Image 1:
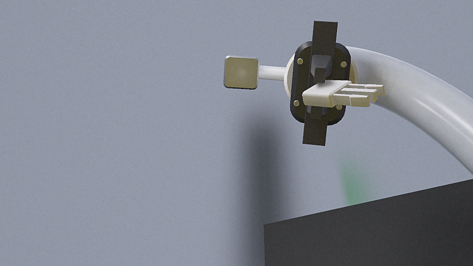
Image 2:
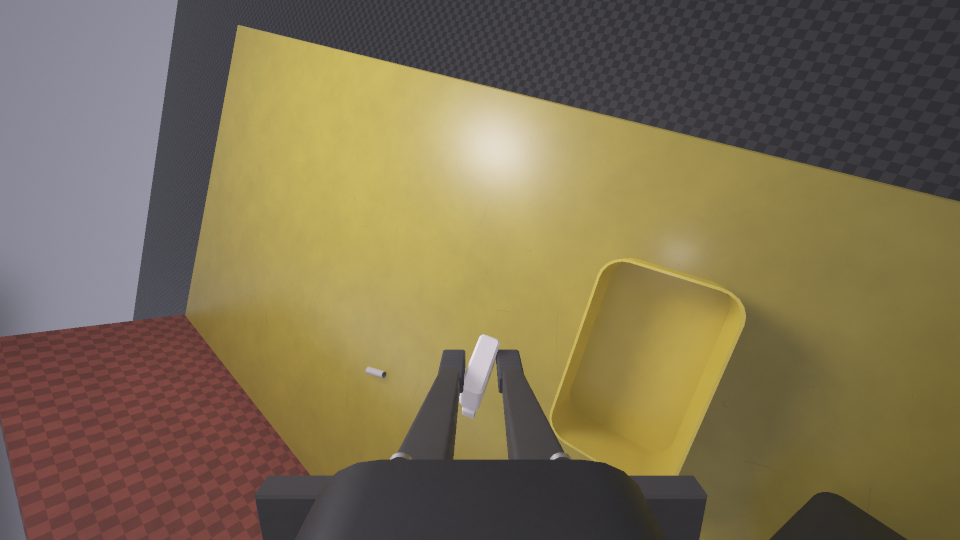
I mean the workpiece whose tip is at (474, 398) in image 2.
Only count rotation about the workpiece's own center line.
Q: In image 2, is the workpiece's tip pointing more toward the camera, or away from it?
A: Away
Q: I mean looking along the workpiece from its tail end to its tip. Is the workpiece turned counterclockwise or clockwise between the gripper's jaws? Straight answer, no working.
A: Clockwise
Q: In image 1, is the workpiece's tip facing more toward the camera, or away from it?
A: Toward
